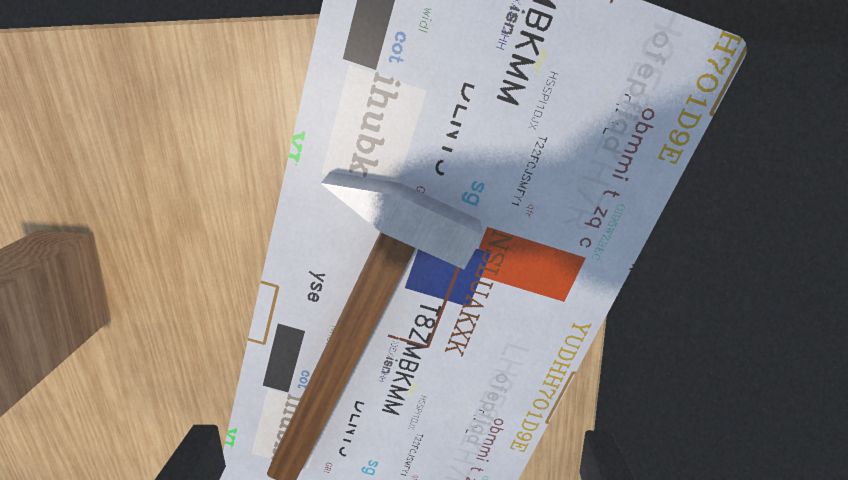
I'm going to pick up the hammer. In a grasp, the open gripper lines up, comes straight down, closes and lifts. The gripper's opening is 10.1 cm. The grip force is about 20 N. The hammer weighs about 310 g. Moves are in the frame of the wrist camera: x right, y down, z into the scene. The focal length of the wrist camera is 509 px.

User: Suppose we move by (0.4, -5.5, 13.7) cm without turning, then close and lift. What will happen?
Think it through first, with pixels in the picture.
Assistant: Open fingertips: (328, 246) and (512, 247)
Their height above the table: 1.4 cm
Way in: clear.
The fingers overlap it by 0.8 cm from their tips.
Width at the pads: 5.9 cm
Once gripped, the pads press on it about 20° from head-on.
Weight: about 310 g
Center of mass: (403, 239), 1.3 cm horizontally from the middle of where it's gripped
The pads can hold that.
Answer: It's held firmly, and lifts cleanly.

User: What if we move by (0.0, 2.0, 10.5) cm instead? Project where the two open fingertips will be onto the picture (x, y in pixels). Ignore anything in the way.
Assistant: (307, 401) and (514, 404)

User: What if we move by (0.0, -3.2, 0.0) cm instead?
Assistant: (222, 335) and (582, 338)

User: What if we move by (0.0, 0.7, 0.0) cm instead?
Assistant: (222, 473) and (582, 479)

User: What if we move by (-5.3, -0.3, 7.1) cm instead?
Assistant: (162, 371) and (401, 374)

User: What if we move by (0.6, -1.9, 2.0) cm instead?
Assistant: (266, 363) and (583, 367)

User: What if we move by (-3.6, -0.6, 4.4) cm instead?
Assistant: (170, 381) and (444, 385)

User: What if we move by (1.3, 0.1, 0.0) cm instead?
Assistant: (266, 452) and (627, 458)
